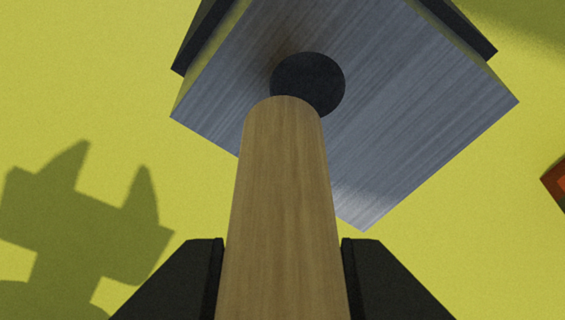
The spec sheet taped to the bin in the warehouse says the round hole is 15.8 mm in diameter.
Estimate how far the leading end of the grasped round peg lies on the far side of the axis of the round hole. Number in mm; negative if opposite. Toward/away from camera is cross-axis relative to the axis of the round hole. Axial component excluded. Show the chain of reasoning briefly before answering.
Tip at [282, 131], round hole at [307, 87]
Gap along the axis ≈ 11.4 mm
Pushed straight in, it lands at [282, 102]
Its miss has a component of 13.9 px to the far side
Scale that way ≈ 4.29 px/mm
Offset = 13.9 / 4.29 = 3.2 mm
Answer: 3.2

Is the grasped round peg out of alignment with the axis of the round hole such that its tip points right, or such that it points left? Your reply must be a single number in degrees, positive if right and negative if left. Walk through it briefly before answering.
Tip at [282, 131]
30 mm back along its center line: [282, 238]
If it were straight, that would be at [282, 247]
The difference has a component of 0.5 px right
At about 7.25 px/mm, that's 0.5 / 7.25 = 0.1 mm
Its rear end leans asin(0.1 / 30) = 0° that way
Answer: 0

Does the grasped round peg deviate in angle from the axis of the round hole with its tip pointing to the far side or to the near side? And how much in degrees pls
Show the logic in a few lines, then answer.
If it were straight, the grasped round peg would be seen about 32° from end-on
It's seen about 29° from end-on
Its rear end leans 32 - 29 = 3° to the near side, so its tip points to the far side
Answer: 3° to the far side
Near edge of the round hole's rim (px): [306, 51]
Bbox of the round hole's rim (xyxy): [269, 51, 345, 120]
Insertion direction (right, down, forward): [0.00, -0.58, 0.81]
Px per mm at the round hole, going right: 4.9
